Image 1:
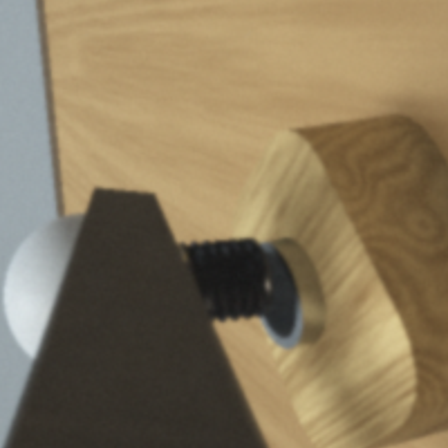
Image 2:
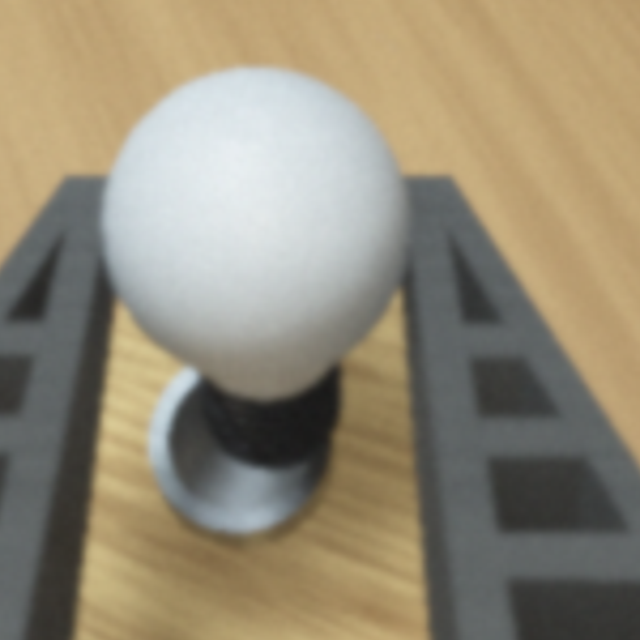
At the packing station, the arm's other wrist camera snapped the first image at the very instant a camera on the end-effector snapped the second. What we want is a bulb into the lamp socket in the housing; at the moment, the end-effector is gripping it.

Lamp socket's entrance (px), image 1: (274, 294)
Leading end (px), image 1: (256, 276)
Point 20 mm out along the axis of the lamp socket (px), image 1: (165, 317)
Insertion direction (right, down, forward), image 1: [0.95, -0.12, 0.28]
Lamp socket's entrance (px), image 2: (240, 435)
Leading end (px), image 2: (272, 406)
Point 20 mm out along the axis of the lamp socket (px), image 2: (218, 343)
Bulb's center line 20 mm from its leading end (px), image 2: (262, 289)
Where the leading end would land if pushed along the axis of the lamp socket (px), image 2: (274, 418)
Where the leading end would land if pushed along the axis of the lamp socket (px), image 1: (272, 273)
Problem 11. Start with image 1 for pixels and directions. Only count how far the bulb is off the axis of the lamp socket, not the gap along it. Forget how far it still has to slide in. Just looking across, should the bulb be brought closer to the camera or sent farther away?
farther away
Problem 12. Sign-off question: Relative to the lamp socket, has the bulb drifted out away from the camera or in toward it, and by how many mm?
In toward the camera, 1.4 mm
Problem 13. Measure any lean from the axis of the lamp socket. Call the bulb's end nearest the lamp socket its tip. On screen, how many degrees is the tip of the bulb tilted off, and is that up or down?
6°, down
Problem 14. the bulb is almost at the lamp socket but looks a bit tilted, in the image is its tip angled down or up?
its tip is angled down.
